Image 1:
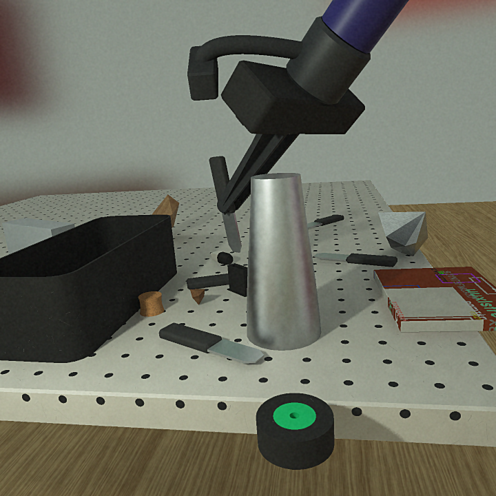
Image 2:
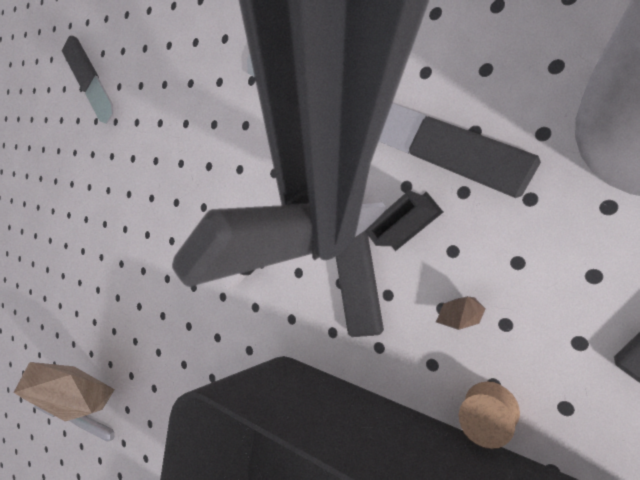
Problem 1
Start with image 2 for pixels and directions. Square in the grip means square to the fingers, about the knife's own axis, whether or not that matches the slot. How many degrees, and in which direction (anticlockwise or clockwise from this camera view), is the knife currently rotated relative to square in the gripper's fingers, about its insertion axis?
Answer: 8.4°, clockwise

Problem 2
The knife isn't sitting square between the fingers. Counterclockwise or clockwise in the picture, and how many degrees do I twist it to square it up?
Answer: Counterclockwise, 8.4°

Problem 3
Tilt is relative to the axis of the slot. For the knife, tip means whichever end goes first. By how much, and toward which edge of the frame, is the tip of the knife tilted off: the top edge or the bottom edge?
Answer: 6.8° toward the top edge

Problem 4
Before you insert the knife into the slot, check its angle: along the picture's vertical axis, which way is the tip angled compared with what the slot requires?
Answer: Up

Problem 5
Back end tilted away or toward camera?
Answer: toward

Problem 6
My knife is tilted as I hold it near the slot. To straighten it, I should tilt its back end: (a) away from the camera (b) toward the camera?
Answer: a

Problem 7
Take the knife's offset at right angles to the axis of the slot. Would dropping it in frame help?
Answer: No

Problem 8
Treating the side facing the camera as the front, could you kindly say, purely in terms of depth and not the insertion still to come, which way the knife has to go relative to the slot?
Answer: Toward the front

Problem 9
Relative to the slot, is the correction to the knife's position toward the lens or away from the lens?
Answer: Toward the lens

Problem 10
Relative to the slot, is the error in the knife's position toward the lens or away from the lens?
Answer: Away from the lens
